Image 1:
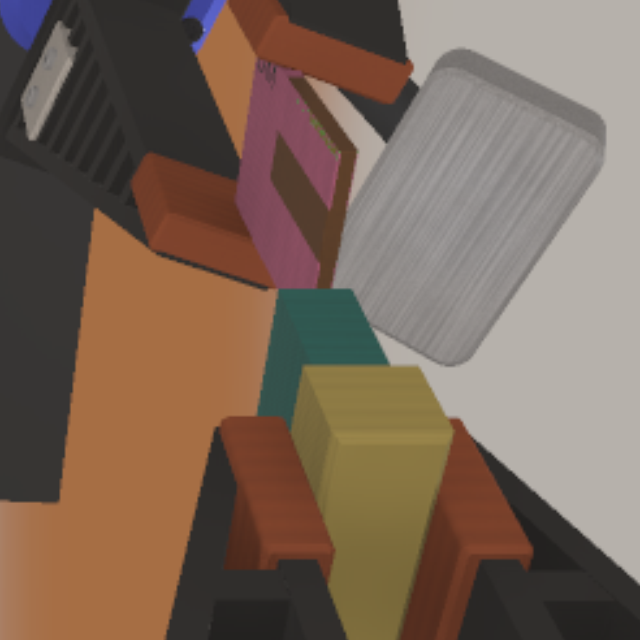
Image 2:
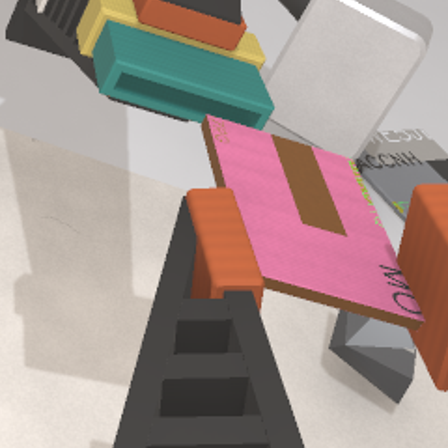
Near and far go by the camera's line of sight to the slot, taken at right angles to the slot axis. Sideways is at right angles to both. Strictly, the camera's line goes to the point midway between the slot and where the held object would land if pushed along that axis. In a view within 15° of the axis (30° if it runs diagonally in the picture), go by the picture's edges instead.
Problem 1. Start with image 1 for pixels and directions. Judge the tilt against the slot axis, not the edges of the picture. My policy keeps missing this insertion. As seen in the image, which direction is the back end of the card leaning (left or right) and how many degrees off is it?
Left, 2 degrees

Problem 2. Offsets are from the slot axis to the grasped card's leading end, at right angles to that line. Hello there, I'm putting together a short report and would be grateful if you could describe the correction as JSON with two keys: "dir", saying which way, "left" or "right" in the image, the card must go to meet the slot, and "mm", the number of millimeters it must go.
{"dir": "left", "mm": 10}

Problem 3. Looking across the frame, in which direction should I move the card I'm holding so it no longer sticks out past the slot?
To the left.

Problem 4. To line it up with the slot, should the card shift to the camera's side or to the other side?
the other side
